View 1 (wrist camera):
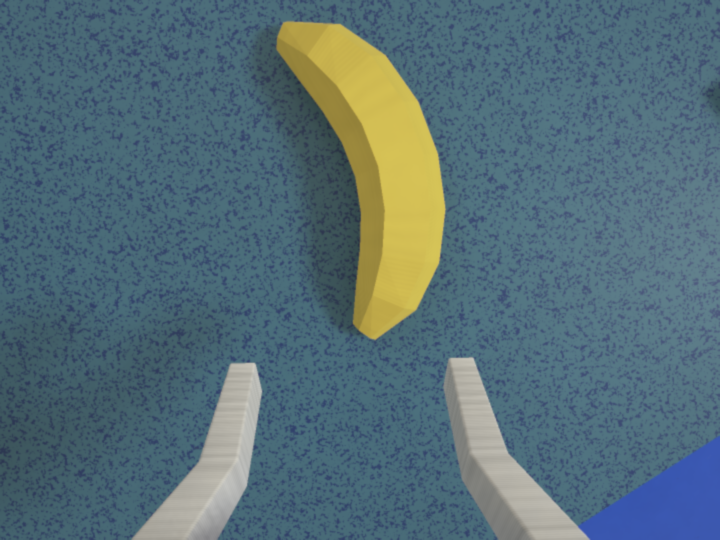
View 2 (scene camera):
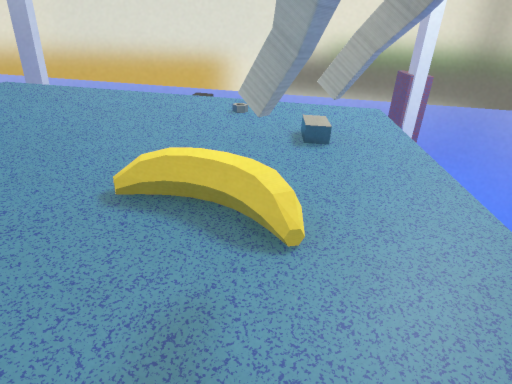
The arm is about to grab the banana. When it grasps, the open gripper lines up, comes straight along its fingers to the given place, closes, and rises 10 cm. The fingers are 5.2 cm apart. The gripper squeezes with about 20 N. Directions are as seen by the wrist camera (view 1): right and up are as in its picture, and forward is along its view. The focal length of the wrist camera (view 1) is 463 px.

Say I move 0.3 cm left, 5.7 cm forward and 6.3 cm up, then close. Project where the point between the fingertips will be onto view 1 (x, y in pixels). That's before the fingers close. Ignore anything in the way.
(346, 184)

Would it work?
No.
